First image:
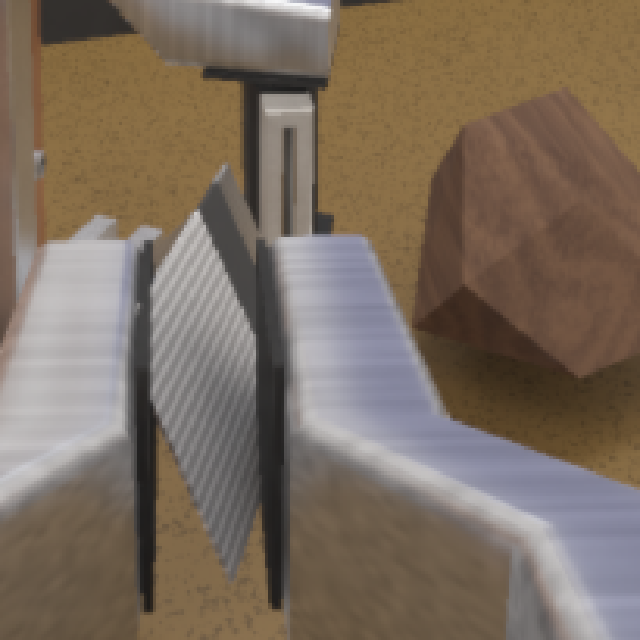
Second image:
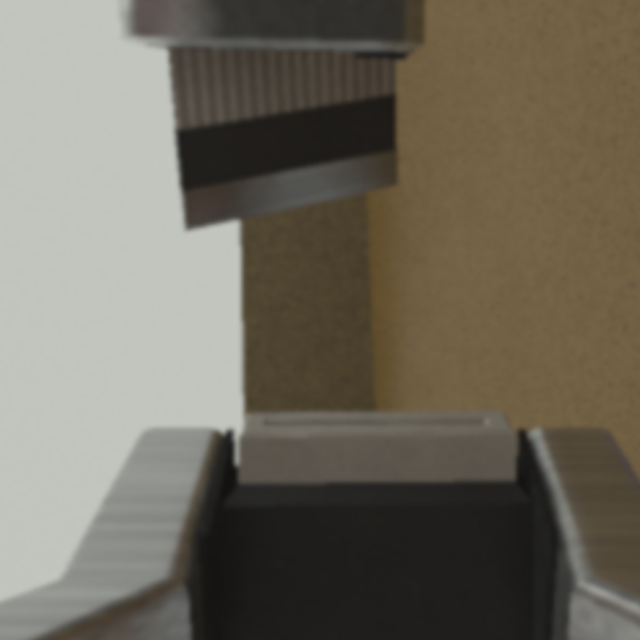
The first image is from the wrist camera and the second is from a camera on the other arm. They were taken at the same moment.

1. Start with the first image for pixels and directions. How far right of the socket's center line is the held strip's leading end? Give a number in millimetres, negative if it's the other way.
-3.4
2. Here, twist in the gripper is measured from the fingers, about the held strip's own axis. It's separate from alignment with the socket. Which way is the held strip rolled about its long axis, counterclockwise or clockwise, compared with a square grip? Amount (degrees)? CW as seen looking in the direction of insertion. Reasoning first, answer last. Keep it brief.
Across its leading end, its midline runs from [226, 166] to [307, 349]
Square in the fingers, that would run from [267, 163] to [267, 349]
So it's rolled about 24° counterclockwise
So: 24° counterclockwise
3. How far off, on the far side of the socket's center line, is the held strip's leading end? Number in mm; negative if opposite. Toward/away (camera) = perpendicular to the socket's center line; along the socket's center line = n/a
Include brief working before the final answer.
The first image: leading end at [267, 258], socket at [288, 209]
The second image: leading end at [295, 205], socket at [376, 421]
Let g be the gap along the axis, d the offset away from the first image's camera, and s the offset to the right in the first image
s ≈ -3.4 mm
In the first image it looks 4.4 mm out along the axis: 0.52 g + 0.86 d + 0.02 s = 4.4
In the second image it looks 20.0 mm out along the axis: 0.94 g + 0.06 d + 0.34 s = 20.0
Solving: g = 23.1 mm, d = -8.8 mm
So: -8.8
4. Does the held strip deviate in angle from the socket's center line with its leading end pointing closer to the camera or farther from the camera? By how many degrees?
4° farther
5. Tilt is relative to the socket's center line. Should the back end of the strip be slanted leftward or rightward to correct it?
It should be slanted rightward.
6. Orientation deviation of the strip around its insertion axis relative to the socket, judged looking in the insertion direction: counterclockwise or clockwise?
counterclockwise
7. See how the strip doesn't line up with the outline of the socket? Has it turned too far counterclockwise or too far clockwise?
counterclockwise
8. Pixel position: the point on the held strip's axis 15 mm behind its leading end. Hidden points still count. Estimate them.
[228, 345]
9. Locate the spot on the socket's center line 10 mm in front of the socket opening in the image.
[297, 254]
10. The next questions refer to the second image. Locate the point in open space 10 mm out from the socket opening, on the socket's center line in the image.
[375, 325]
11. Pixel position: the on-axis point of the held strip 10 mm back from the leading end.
[290, 110]
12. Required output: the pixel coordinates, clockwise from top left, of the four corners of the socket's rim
[267, 419], [484, 418], [486, 422], [266, 424]
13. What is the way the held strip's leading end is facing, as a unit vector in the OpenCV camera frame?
[0.02, 0.94, 0.33]
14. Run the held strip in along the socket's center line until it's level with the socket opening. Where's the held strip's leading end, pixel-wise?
[296, 439]
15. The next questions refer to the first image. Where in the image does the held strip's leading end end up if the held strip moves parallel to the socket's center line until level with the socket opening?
[252, 153]
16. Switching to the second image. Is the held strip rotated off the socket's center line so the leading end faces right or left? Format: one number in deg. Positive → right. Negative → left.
+1
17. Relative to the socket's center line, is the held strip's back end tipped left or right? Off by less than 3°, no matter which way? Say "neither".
neither
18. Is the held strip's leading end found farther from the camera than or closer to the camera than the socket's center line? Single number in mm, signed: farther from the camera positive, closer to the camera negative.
-4.6
